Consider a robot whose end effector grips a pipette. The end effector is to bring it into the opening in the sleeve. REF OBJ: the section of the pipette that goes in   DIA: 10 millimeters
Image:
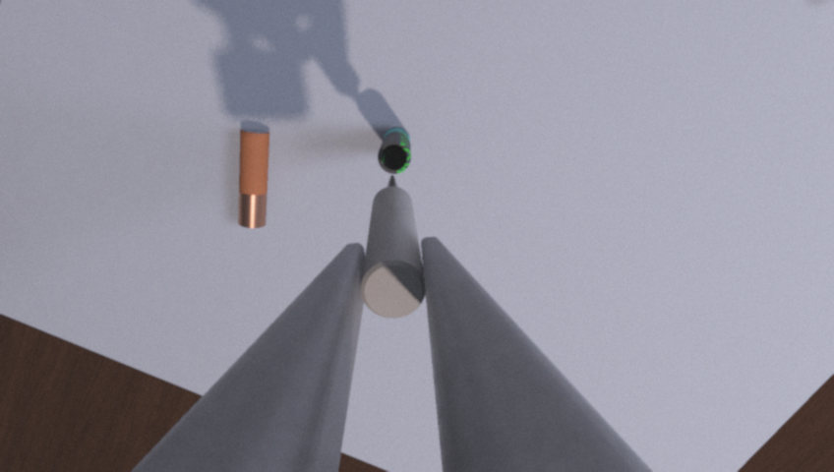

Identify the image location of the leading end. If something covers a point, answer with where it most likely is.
(392, 176)

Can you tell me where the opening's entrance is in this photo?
(394, 157)

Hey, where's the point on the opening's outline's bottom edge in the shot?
(394, 170)

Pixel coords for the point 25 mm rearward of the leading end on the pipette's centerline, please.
(392, 189)

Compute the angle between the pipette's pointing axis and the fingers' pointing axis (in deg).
2

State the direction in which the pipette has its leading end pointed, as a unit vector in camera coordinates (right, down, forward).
[-0.05, -0.33, 0.94]

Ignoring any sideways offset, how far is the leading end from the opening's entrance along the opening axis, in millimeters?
Can't tell exactly when looking along the axis: probably 0 to 25 mm. A look from the side would help.

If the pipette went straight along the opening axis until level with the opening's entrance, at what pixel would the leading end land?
(393, 172)

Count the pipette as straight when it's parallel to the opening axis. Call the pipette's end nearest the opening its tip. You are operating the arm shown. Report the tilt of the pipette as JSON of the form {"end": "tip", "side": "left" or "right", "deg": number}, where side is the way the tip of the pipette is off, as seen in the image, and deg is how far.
{"end": "tip", "side": "left", "deg": 2}

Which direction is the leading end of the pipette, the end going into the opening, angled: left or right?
left

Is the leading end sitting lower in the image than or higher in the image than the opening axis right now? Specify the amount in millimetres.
7.8 mm lower

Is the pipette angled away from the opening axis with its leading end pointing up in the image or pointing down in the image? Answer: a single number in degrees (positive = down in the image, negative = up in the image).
-1
